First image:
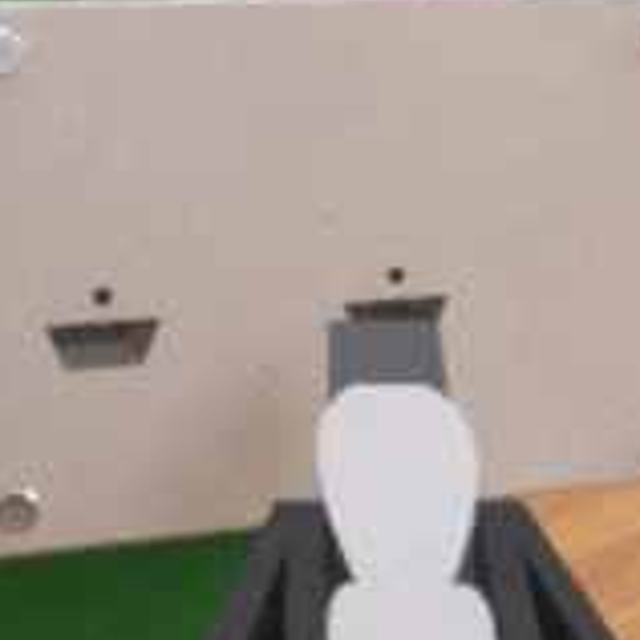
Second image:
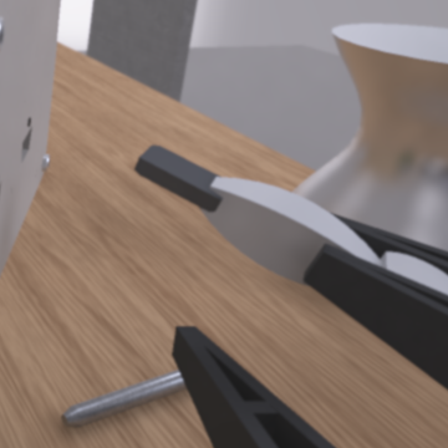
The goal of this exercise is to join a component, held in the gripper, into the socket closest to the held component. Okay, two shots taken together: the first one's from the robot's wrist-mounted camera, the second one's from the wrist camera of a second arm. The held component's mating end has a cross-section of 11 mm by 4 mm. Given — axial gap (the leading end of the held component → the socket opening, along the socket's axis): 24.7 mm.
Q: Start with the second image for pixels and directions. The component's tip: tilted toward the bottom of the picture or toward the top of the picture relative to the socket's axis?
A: up
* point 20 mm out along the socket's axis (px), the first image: (455, 358)
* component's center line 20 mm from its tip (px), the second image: (238, 207)
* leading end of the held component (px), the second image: (142, 157)

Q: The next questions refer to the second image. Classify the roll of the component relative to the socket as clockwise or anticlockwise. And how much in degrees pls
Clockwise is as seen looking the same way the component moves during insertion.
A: 0 degrees
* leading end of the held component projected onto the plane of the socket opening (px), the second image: (20, 141)

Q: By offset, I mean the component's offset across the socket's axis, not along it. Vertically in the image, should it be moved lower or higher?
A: Lower

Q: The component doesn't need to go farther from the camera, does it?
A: Yes, it does.

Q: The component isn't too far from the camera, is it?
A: No, it isn't.
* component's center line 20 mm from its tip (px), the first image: (390, 444)
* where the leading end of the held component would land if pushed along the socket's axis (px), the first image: (317, 291)
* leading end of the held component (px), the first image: (381, 335)
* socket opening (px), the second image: (26, 145)
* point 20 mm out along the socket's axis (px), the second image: (117, 157)
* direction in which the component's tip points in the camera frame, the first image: [-0.02, -0.34, 0.94]
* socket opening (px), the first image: (396, 321)

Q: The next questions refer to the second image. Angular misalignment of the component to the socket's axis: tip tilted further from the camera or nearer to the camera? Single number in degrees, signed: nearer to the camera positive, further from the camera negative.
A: -9

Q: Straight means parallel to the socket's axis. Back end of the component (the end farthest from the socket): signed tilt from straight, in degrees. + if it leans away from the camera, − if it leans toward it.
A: -9°

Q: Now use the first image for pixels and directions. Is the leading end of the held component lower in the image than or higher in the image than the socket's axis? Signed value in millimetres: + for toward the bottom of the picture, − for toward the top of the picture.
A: -3.9

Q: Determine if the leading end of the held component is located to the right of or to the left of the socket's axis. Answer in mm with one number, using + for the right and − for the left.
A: -9.5

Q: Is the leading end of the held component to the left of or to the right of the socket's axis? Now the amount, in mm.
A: left, 9.5 mm

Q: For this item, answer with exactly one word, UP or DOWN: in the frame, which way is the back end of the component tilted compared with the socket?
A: DOWN

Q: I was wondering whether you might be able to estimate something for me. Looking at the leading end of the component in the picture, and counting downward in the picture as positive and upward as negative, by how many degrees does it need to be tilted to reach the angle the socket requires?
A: +16°
